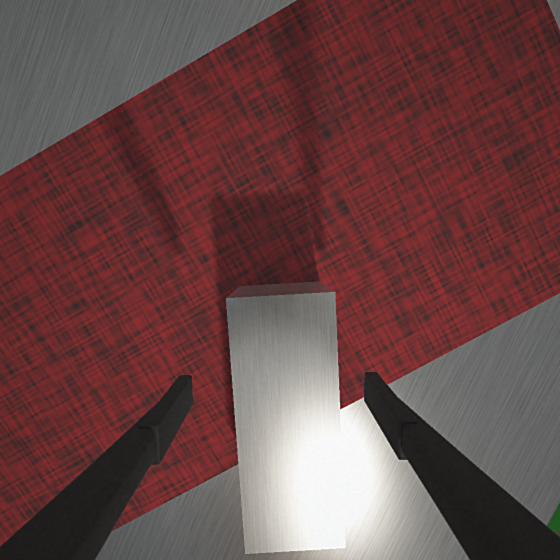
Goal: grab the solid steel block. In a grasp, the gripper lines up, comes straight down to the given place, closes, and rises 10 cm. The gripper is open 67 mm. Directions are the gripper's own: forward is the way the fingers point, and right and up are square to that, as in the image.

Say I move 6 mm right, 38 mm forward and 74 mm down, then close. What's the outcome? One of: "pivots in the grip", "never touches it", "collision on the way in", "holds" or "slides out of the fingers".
pivots in the grip

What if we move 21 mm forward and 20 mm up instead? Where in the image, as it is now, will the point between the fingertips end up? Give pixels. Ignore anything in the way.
(277, 325)

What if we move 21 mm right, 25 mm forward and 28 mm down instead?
(321, 420)

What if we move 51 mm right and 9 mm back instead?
(418, 396)

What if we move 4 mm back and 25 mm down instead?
(279, 455)

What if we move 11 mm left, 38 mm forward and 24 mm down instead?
(258, 398)

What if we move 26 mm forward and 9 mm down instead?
(278, 380)
